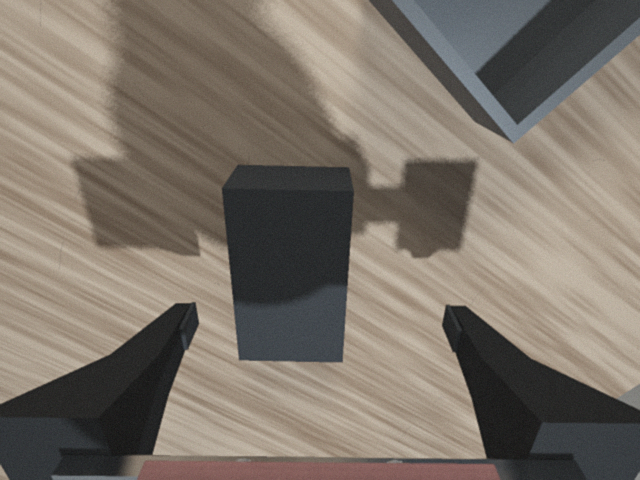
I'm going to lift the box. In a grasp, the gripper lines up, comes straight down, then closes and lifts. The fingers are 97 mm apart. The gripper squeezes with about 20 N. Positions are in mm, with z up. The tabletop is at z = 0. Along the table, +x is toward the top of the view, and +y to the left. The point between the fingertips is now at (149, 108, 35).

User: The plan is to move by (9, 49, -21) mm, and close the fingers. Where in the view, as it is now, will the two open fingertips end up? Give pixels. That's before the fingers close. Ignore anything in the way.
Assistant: (94, 264) and (319, 266)

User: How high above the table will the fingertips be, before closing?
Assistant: 15 mm

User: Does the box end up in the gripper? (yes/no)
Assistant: no
